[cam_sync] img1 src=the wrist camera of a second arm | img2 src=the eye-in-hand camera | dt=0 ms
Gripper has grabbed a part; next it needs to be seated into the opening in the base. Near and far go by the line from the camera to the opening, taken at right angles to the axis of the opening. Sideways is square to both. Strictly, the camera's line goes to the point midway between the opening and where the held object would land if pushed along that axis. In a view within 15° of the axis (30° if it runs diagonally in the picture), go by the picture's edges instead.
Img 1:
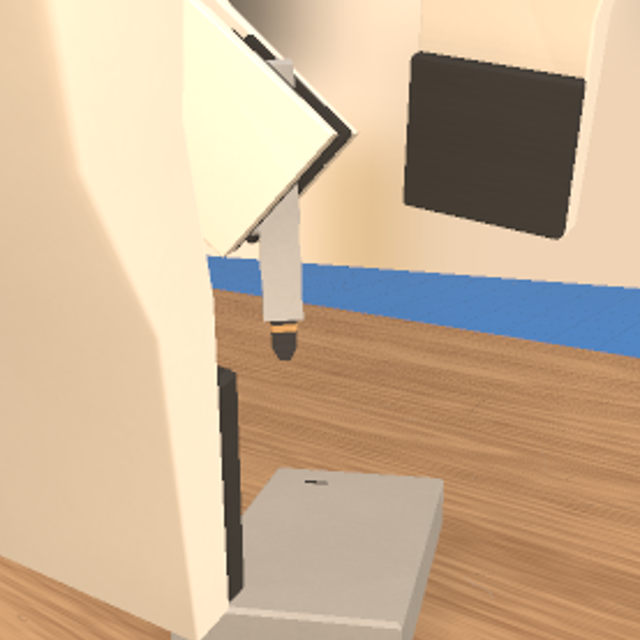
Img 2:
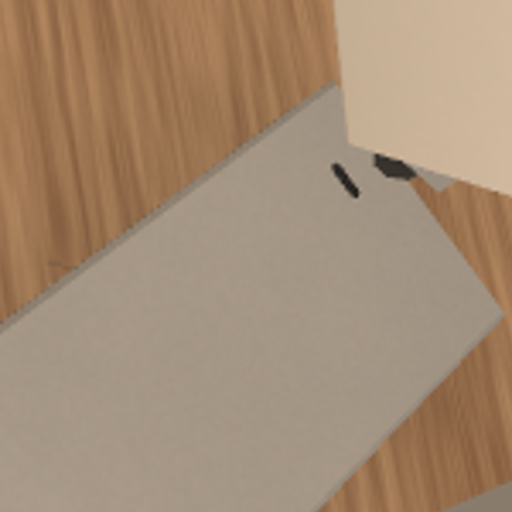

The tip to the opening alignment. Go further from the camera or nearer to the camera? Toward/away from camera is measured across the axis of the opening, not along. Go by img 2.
Further
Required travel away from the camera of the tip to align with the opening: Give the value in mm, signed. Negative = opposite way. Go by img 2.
20.2
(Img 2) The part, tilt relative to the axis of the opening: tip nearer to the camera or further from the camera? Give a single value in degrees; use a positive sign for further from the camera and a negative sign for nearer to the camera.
13
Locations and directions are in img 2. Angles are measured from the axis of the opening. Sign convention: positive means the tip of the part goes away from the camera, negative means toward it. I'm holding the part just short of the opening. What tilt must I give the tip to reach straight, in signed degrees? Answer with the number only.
-13
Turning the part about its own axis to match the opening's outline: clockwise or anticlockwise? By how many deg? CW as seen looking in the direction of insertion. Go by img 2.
Can't tell exactly from this view: probably between 37° clockwise and 9° clockwise. I'd look again from closer, or from another side.
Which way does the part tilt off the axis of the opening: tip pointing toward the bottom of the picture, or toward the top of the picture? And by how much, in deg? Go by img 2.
Up, 2°
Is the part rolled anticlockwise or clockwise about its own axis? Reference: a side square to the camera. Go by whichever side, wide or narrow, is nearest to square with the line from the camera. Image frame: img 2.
Anticlockwise
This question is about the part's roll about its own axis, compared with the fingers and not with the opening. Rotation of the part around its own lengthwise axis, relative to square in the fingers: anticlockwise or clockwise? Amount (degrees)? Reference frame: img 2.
Unclear from this view: probably between 9° anticlockwise and 37° anticlockwise. A closer look or another angle would help.
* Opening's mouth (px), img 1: (316, 482)
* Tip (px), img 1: (285, 359)
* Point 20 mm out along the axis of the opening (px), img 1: (317, 370)
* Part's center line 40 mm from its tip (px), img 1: (273, 93)
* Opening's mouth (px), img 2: (345, 180)
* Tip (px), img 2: (381, 169)
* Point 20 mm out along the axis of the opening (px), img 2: (470, 101)
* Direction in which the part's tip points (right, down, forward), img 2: [-0.53, 0.25, 0.81]
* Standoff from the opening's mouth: 26.1 mm
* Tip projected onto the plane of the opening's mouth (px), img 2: (212, 275)
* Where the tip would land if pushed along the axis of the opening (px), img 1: (285, 521)
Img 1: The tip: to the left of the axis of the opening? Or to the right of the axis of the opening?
Left
